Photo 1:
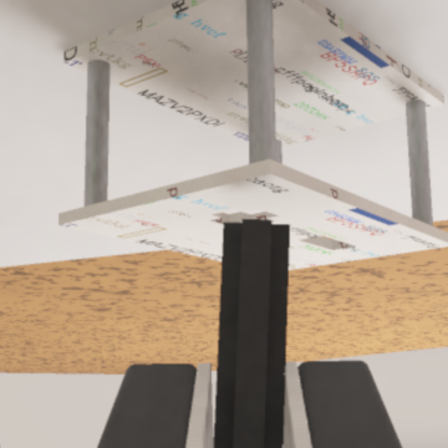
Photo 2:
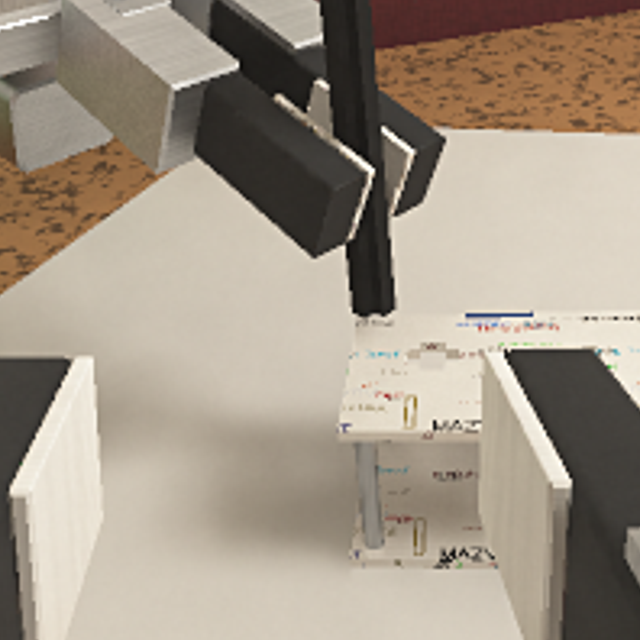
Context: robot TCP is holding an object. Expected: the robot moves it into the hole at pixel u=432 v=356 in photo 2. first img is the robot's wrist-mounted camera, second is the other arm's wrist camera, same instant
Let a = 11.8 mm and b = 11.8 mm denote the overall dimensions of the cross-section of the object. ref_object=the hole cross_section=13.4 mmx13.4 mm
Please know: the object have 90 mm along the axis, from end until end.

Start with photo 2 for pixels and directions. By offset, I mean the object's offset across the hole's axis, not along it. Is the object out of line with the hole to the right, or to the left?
left
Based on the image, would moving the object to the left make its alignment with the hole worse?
Yes
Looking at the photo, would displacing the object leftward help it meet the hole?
No
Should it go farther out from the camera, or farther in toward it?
Farther in toward the camera, 16.3 mm.
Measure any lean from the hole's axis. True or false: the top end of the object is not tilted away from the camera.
True
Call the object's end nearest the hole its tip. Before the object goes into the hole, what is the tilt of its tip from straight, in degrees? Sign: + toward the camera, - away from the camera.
-4°
